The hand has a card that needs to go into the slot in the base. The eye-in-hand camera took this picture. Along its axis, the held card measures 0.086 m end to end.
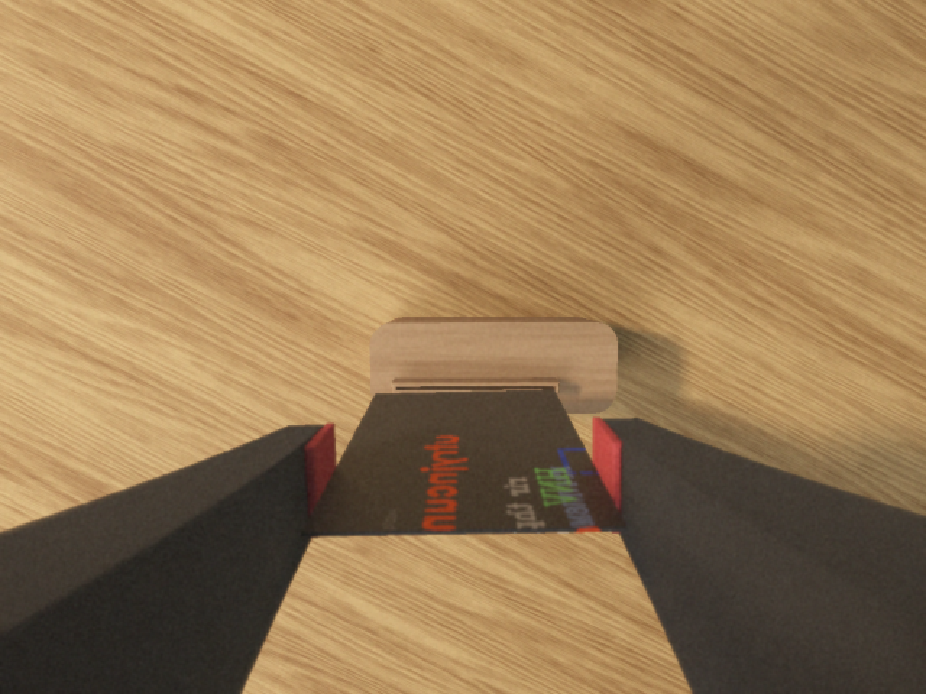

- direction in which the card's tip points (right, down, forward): [0.00, -0.20, 0.98]
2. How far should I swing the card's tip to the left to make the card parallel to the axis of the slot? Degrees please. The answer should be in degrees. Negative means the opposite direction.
0
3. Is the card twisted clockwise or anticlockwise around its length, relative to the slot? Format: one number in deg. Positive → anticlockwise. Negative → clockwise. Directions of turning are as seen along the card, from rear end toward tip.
1
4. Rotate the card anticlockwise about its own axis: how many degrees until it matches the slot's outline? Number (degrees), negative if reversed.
-1
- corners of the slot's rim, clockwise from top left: (398, 386), (553, 385), (553, 389), (398, 390)
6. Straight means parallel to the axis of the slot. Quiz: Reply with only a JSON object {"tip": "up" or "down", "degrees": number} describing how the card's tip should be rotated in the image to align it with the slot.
{"tip": "down", "degrees": 5}
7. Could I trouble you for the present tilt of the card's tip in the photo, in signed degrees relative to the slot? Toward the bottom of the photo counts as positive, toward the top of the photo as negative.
-5°
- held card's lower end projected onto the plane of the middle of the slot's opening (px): (464, 380)
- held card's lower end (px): (464, 392)
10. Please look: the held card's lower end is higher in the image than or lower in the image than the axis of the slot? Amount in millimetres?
higher, 2.5 mm
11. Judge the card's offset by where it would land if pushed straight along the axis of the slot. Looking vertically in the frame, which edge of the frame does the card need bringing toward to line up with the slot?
The bottom edge
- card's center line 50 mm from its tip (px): (464, 453)
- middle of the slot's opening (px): (475, 388)
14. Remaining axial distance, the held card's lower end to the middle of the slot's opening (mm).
Can't tell exactly from nearly end-on: roughly 16 to 38 mm. A look from the side would help.
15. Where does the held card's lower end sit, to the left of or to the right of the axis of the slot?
left
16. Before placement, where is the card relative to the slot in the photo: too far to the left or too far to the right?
It's too far to the left.
